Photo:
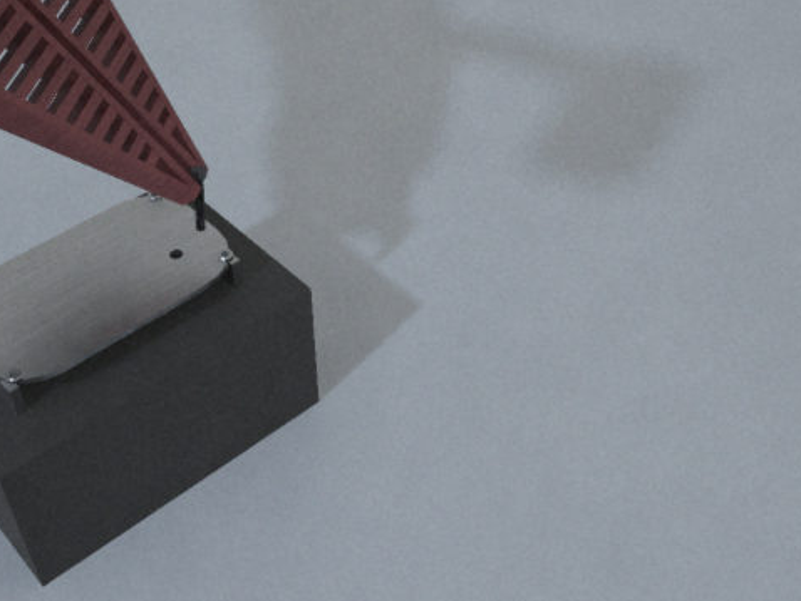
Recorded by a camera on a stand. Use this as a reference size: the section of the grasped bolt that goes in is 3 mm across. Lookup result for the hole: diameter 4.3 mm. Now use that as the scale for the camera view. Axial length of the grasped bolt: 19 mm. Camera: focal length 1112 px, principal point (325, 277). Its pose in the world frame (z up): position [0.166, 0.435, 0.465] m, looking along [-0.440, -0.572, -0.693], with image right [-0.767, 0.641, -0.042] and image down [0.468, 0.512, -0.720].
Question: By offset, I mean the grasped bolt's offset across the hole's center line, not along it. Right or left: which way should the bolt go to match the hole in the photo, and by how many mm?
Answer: Left, 8.4 mm
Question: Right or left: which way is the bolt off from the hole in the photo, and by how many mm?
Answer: Right, 8.4 mm
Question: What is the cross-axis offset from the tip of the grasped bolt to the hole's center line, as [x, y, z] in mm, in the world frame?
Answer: [6.0, -6.5, 0.0]
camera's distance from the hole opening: 33.6 cm
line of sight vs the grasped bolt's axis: 63.7 degrees
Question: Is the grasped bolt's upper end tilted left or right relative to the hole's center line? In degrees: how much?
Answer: 6.1 degrees right
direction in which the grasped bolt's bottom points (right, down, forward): [-0.02, 0.88, 0.48]
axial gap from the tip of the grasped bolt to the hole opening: 10.5 mm
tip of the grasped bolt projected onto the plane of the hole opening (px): (204, 255)
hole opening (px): (176, 254)
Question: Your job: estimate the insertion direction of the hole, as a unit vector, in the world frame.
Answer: [0.00, 0.00, -1.00]
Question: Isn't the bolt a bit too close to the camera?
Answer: Yes
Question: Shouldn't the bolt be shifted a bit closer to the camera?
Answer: No
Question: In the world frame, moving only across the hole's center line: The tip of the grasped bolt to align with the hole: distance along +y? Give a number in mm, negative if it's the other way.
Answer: -6.5
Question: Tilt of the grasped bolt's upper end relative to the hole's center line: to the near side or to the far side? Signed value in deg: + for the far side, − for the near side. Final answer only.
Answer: 14.1
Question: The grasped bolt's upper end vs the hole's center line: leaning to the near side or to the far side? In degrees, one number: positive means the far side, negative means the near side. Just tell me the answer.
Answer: 14.1
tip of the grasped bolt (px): (200, 229)
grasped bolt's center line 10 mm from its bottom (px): (199, 198)
